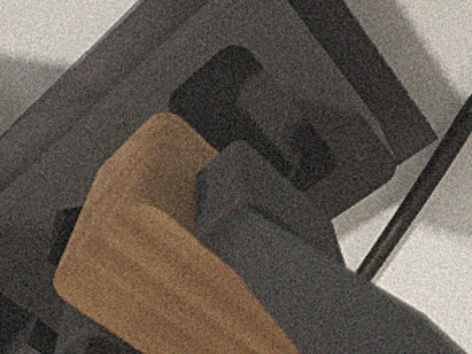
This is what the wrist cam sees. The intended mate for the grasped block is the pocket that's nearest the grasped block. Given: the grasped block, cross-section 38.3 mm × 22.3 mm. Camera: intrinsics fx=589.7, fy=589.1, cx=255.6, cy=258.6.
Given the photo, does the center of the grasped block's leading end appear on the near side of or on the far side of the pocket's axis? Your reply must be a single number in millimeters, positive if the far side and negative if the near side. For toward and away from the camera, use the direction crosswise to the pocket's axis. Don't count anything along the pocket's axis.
+5.0
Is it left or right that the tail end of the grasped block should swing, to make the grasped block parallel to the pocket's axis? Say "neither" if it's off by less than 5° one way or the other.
neither
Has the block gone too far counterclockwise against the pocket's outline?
Yes
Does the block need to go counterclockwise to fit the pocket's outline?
No
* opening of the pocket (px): [254, 135]
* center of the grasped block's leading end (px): [198, 205]
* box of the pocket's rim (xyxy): [158, 35, 343, 217]
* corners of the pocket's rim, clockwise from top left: [158, 103], [237, 35], [343, 164], [268, 217]
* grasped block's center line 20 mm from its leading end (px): [192, 263]
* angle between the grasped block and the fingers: 5°
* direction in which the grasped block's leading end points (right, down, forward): [-0.03, -0.58, 0.82]
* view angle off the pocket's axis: 24°
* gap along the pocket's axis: 24.9 mm
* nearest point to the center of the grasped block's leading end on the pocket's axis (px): [255, 187]
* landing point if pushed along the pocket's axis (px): [205, 151]
